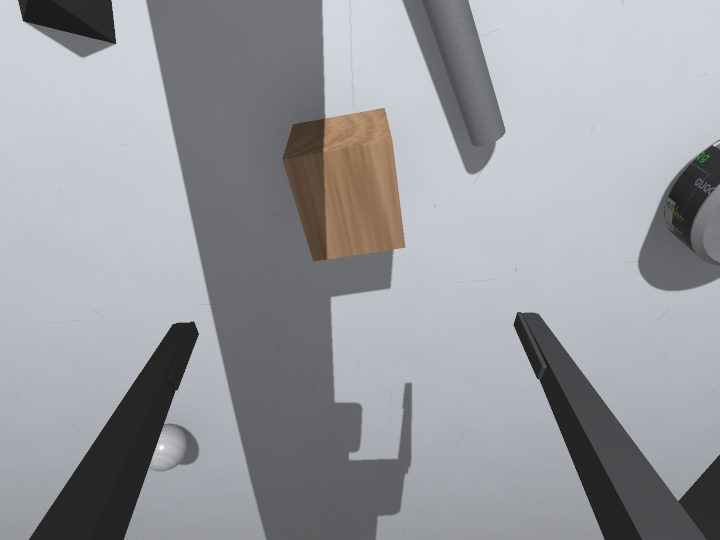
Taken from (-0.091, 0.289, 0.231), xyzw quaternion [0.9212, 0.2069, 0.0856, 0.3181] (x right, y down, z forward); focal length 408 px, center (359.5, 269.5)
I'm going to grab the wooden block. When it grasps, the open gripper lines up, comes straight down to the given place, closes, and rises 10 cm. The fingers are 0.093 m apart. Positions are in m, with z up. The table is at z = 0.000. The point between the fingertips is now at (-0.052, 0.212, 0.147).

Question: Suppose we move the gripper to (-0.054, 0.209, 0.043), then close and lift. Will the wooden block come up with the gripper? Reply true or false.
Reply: true
